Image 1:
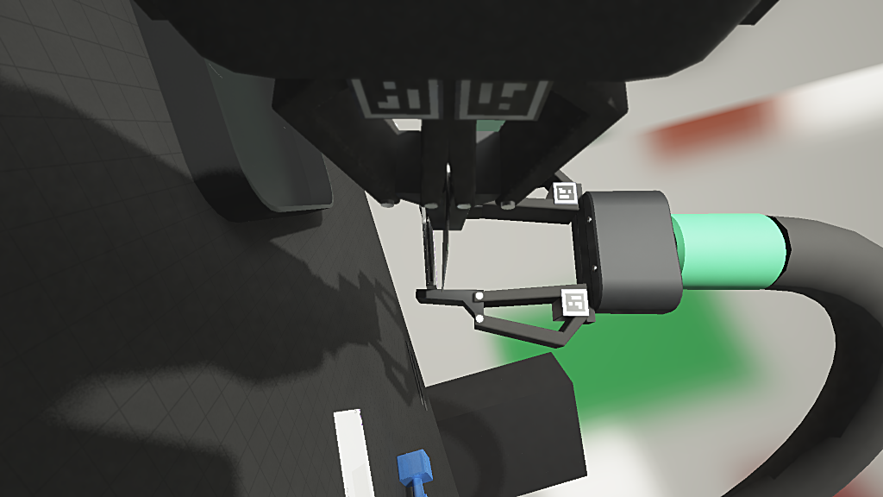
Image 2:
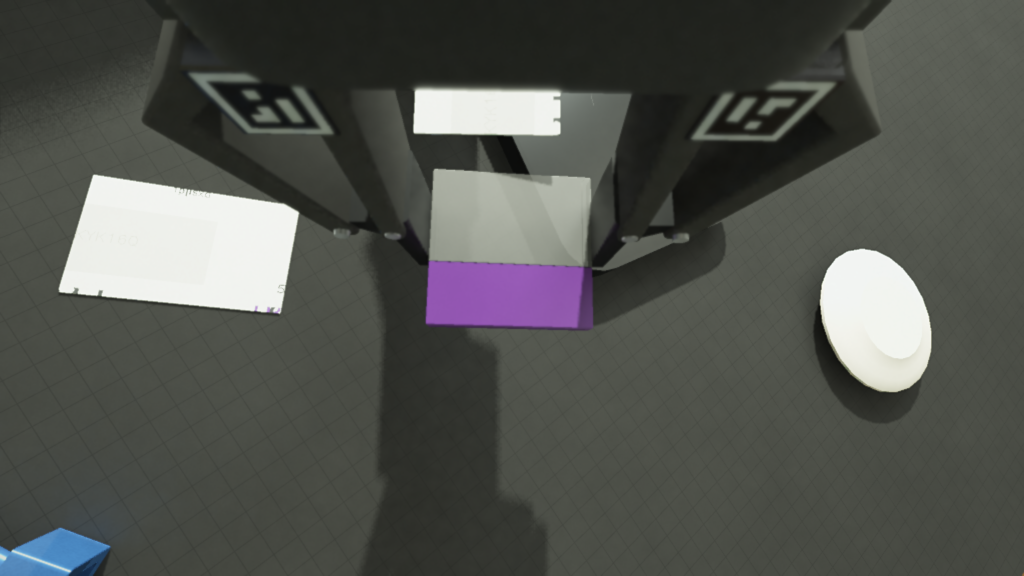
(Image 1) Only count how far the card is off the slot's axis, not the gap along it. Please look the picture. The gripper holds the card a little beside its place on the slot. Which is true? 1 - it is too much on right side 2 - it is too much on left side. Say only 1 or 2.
1
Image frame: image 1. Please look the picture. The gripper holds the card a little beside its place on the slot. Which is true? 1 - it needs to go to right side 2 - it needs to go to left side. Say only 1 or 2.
2
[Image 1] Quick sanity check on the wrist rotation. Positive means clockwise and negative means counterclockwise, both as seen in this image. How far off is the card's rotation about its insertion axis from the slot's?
5°
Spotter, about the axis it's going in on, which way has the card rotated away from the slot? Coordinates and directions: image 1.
Clockwise
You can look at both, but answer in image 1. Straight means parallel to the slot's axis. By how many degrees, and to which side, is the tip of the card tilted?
2° to the left
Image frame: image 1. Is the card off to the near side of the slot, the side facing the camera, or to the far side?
near
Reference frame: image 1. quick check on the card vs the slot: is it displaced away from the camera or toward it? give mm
toward the camera, 10.9 mm
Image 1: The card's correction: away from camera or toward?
Away from the camera.
